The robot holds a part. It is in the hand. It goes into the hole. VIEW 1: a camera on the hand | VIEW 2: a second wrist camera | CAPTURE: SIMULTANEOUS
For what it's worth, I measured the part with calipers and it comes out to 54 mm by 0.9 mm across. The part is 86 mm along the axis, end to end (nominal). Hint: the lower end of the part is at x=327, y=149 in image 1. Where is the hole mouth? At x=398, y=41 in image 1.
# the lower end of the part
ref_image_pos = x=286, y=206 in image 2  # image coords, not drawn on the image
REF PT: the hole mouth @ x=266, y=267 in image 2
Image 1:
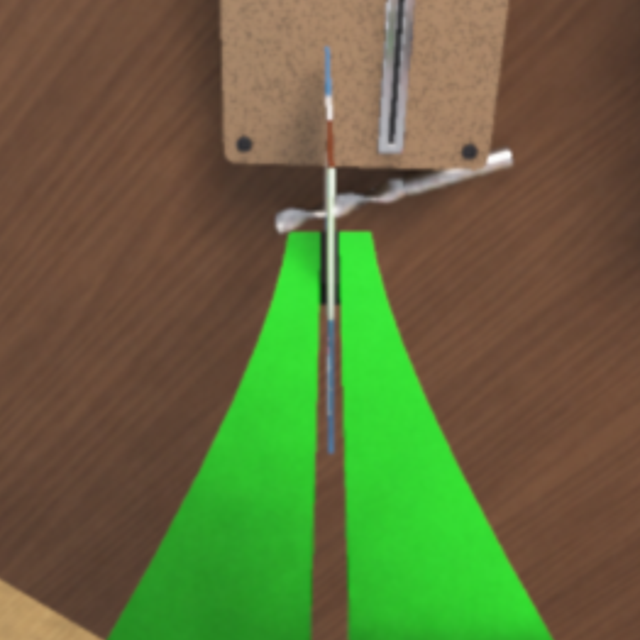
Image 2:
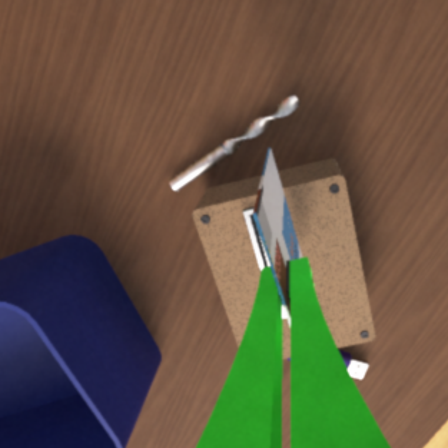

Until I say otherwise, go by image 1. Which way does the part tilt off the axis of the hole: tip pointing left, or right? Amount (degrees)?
left, 1 degree
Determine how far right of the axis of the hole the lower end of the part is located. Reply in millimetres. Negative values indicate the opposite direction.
-18.0
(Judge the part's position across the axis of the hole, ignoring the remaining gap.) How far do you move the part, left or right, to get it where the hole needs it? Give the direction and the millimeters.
18.0 mm right
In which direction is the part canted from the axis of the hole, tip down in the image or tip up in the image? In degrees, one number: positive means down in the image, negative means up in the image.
0
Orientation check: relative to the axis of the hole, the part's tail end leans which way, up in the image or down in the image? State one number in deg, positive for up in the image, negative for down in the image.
0
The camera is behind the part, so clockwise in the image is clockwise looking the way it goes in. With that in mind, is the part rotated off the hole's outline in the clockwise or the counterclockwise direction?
It's rotated off in the counterclockwise direction.
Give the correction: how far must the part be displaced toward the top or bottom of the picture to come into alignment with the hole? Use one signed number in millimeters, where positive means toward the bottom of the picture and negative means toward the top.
-27.6 mm
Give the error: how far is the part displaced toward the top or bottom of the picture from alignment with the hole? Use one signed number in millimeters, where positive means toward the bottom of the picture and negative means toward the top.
+27.6 mm
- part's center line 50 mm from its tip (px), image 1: x=329, y=228
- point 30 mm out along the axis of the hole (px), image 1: x=410, y=68
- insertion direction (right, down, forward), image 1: [0.00, -0.41, 0.91]
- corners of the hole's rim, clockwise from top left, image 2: x=249, y=216, x=253, y=216, x=281, y=313, x=278, y=314
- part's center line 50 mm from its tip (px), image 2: x=285, y=251
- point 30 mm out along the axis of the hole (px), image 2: x=263, y=298
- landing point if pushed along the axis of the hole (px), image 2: x=286, y=204
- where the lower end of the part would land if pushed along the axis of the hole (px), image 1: x=327, y=146
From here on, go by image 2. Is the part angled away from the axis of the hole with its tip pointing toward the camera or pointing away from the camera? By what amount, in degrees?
0 degrees
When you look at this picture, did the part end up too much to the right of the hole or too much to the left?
right
